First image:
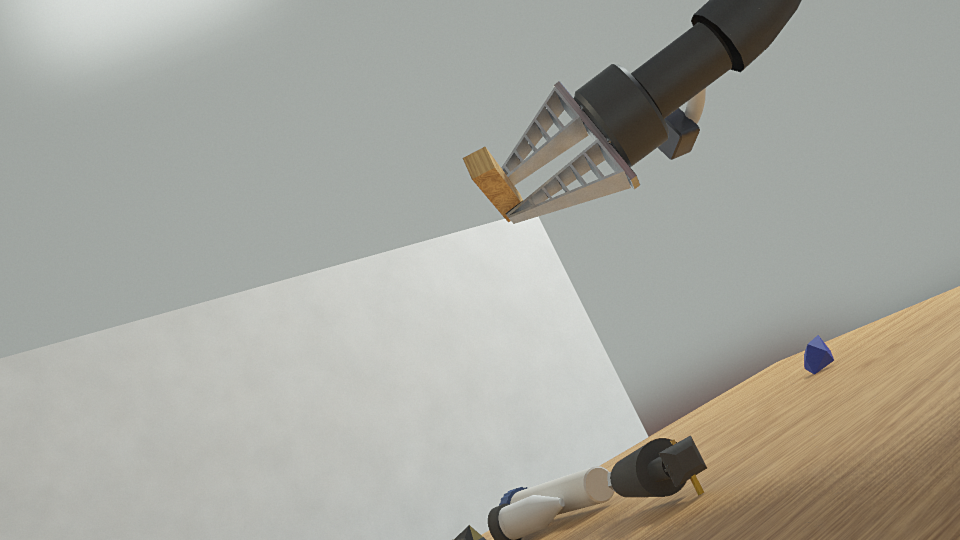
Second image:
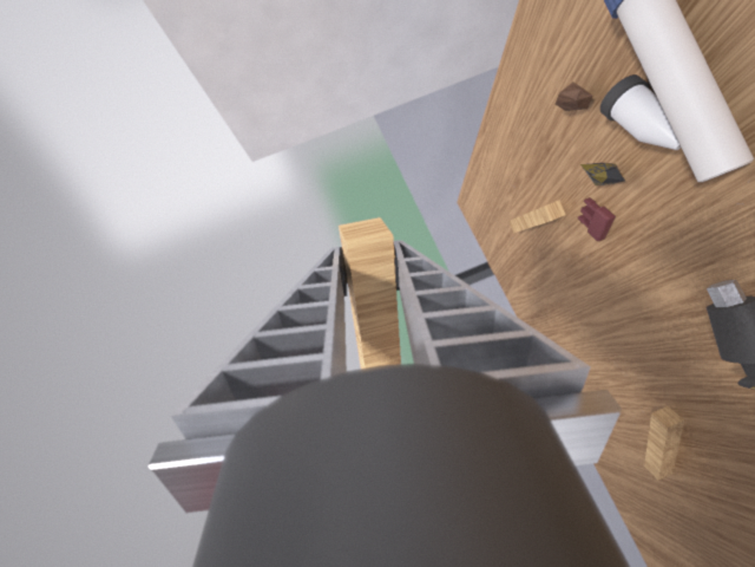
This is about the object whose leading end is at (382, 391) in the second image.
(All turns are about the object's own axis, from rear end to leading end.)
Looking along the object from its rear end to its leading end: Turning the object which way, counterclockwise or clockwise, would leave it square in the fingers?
Clockwise
